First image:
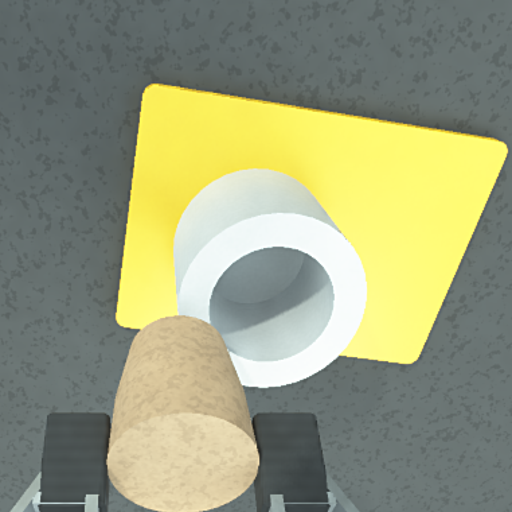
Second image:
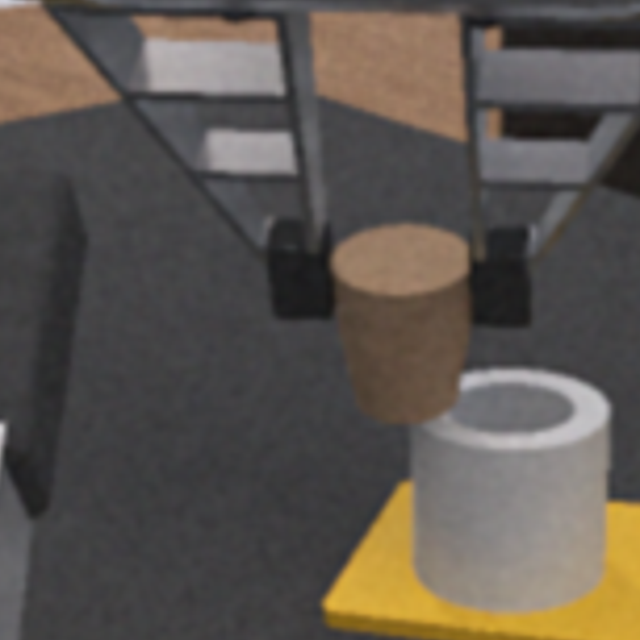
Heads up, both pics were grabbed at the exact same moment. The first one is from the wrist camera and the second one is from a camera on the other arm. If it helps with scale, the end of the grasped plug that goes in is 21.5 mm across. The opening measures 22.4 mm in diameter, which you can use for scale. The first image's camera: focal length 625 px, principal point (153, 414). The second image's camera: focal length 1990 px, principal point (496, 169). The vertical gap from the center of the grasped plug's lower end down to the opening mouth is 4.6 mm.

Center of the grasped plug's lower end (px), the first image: (177, 354)
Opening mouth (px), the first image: (271, 307)
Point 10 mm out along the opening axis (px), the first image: (280, 333)
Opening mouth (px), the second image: (510, 407)
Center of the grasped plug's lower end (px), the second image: (407, 395)
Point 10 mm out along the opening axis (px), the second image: (510, 353)
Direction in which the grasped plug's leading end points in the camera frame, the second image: [0.01, 0.89, 0.45]
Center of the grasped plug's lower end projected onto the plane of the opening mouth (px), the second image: (407, 420)
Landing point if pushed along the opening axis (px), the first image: (177, 342)
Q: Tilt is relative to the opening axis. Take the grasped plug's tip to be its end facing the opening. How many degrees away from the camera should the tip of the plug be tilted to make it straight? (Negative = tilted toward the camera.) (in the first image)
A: 10°
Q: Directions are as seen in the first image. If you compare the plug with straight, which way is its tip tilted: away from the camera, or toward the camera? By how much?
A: Toward the camera, 10 degrees
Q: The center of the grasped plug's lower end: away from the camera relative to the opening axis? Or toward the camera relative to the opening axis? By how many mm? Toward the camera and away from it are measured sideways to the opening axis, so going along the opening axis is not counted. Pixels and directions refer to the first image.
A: Away, 2.9 mm
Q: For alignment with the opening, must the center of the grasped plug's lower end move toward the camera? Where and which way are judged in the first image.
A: Yes
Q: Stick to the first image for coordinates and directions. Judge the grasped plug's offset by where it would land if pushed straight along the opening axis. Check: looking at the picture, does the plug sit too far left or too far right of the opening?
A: Too far left
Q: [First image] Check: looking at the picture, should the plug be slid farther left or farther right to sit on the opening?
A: Farther right
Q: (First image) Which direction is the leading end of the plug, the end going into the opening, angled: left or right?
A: right
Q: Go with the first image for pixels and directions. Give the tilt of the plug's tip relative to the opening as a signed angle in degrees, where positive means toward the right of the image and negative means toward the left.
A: +2°
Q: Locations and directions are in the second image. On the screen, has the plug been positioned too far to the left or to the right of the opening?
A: It has been positioned too far to the left.
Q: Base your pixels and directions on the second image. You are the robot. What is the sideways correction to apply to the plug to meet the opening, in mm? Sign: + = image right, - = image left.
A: +17.4 mm
